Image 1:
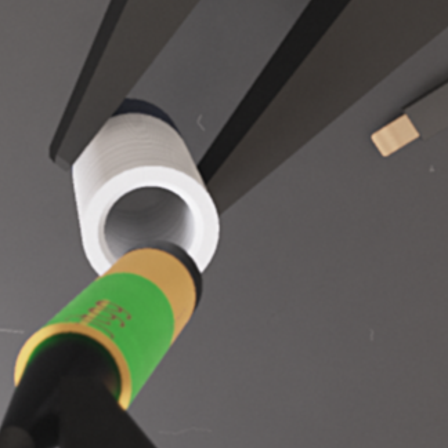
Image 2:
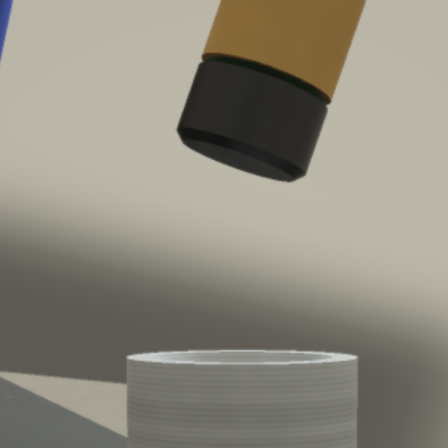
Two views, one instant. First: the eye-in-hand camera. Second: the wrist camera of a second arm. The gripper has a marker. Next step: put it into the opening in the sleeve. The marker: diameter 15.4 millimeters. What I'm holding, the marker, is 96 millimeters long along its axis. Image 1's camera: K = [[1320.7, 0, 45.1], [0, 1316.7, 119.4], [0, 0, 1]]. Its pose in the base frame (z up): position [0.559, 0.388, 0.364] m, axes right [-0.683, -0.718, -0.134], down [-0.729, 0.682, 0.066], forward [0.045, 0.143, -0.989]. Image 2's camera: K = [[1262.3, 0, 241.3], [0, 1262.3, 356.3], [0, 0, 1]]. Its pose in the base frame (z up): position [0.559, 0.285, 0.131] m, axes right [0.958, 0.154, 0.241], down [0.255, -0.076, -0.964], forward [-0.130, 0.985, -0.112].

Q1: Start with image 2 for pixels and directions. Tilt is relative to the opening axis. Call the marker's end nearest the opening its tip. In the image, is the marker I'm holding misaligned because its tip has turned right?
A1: No
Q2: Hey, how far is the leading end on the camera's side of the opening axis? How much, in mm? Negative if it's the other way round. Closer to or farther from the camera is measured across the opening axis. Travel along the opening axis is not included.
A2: -1.7
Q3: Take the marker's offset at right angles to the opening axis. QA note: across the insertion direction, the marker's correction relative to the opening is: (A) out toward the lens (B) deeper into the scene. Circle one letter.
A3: A
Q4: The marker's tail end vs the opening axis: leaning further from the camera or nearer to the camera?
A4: Further
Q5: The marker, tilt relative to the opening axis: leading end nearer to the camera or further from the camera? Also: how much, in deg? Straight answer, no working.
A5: 3 degrees nearer
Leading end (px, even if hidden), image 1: [159, 282]
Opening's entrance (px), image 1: [150, 231]
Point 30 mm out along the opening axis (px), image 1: [168, 291]
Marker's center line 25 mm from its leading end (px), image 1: [130, 315]
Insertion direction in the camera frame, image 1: [-0.03, -0.25, 0.97]
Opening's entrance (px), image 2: [242, 356]
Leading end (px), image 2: [238, 161]
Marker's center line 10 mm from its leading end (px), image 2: [267, 76]
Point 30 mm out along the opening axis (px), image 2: [242, 85]
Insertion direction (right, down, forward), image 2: [0.00, 1.00, 0.06]
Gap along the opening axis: 21.9 mm
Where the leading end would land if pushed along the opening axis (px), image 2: [238, 355]
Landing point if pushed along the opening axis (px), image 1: [147, 239]
